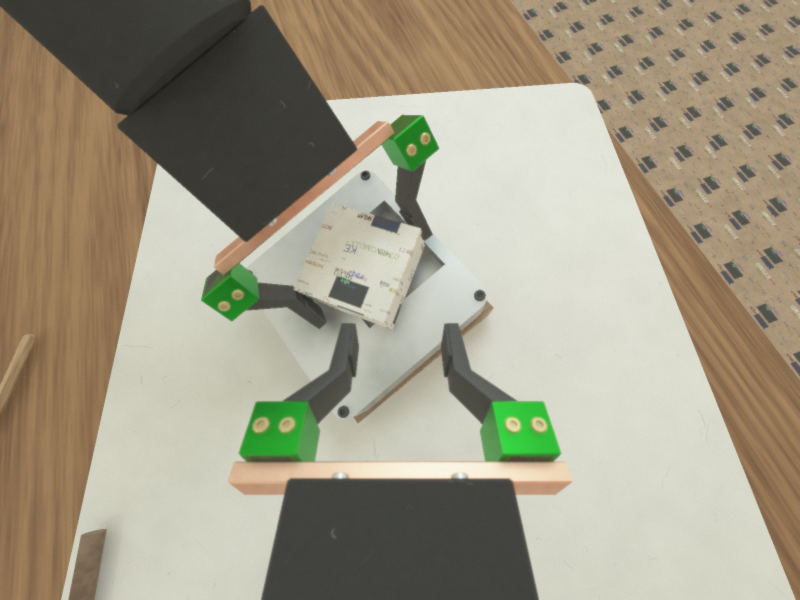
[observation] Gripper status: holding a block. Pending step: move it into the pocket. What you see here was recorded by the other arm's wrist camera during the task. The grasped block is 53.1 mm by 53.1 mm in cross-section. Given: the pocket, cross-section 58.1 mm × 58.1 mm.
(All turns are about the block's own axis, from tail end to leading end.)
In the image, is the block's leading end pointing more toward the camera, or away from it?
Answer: Away
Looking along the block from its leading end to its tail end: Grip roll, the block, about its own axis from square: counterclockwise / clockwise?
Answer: Clockwise
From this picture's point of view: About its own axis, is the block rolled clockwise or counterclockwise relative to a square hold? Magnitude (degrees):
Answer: 30.4° counterclockwise
